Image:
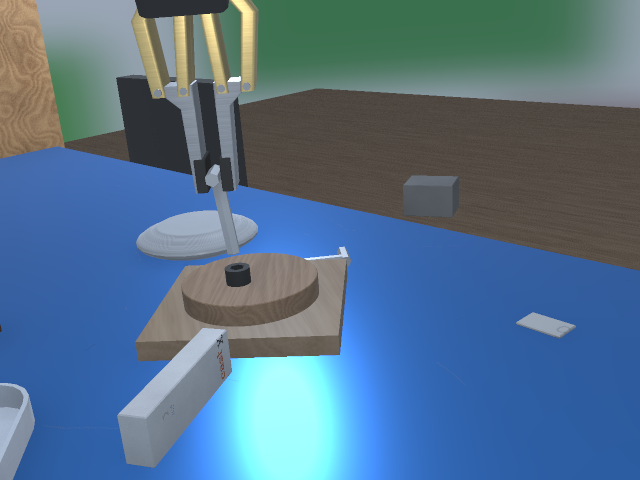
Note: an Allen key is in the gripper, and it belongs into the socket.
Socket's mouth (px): (237, 267)
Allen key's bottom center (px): (234, 253)
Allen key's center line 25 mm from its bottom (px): (225, 217)
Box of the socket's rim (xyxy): [230, 264, 243, 269]
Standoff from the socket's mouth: 10.7 mm
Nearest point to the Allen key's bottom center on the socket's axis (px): (235, 252)
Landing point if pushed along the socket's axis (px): (235, 268)

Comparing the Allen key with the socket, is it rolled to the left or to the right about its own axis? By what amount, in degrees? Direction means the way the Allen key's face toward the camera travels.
Can't tell exactly from this view: probably between 19° left and 15° right. A closer look or another angle would help.

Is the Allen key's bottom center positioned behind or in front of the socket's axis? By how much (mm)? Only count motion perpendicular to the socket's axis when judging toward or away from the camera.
1.3 mm in front

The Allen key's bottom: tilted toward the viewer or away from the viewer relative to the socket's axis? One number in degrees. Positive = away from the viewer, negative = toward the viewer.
-1

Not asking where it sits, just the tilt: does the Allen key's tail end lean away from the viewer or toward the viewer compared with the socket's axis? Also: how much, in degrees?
1° away
